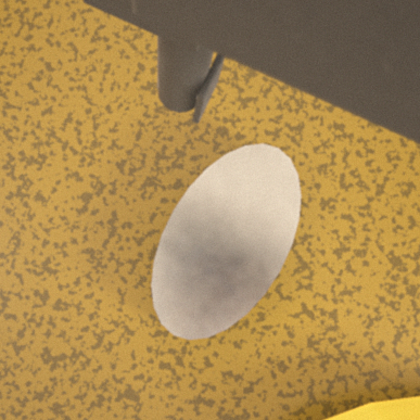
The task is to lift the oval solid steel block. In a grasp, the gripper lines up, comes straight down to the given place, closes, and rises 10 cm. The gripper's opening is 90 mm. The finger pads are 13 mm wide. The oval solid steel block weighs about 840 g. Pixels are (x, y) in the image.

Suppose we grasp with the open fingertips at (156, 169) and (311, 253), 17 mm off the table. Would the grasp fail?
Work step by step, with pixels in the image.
Way in: clear.
The fingers overlap it by 3 mm from their tips.
Width at the pads: 59 mm
Once gripped, the pads press on it about 5° from head-on.
Weight: about 840 g
Center of mass: (223, 242), 16 mm horizontally from the middle of where it's gripped
The pads can hold that.
Answer: No
